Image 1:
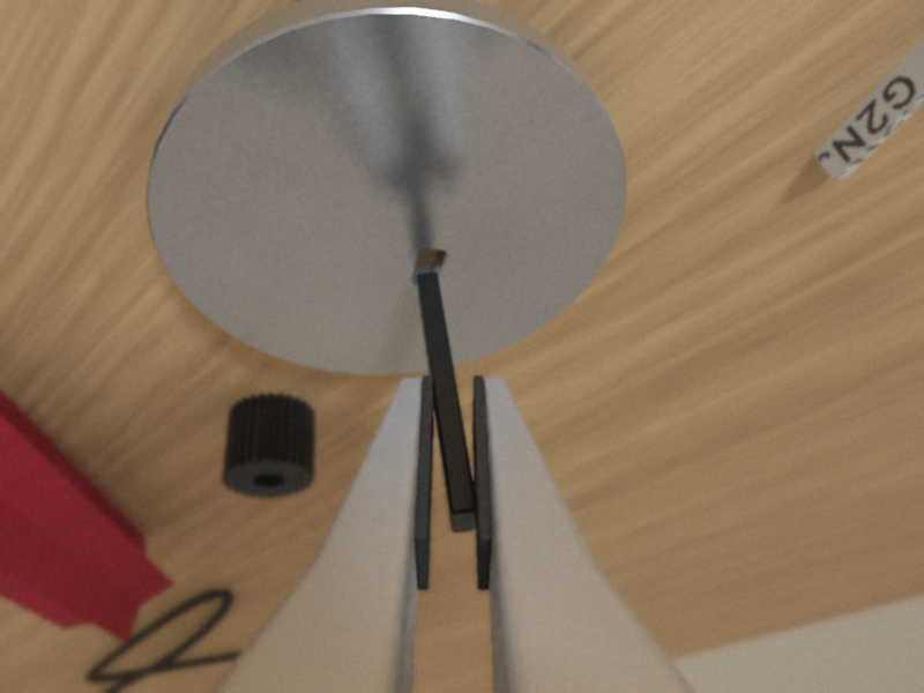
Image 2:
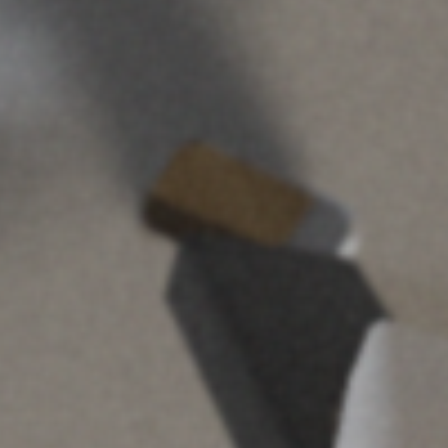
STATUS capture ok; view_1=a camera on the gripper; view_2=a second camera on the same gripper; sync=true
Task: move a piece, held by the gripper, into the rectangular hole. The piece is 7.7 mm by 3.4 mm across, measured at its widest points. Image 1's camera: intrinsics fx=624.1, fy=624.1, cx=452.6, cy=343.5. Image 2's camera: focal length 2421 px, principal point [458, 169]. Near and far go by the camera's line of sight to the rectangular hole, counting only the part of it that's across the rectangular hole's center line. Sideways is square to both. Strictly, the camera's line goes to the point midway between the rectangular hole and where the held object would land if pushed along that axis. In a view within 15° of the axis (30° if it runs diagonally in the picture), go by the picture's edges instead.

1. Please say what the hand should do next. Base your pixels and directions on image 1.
Roll the piece 15° clockwise, as seen from its rear end. Then guide it straight in.
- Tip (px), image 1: [427, 286]
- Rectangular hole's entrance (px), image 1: [428, 269]
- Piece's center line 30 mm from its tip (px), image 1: [454, 457]
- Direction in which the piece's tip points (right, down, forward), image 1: [-0.14, -0.81, 0.57]
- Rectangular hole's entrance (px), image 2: [250, 224]
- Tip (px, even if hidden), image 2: [259, 277]
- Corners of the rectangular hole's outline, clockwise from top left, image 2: [186, 139], [363, 220], [310, 306], [133, 228]
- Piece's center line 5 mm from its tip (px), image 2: [290, 333]
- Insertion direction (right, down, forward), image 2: [-0.29, -0.41, 0.87]
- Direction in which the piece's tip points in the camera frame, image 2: [-0.31, -0.39, 0.87]
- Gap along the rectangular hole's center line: 4.1 mm
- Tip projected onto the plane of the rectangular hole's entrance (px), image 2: [238, 233]
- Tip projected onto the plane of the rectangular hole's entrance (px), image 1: [425, 268]
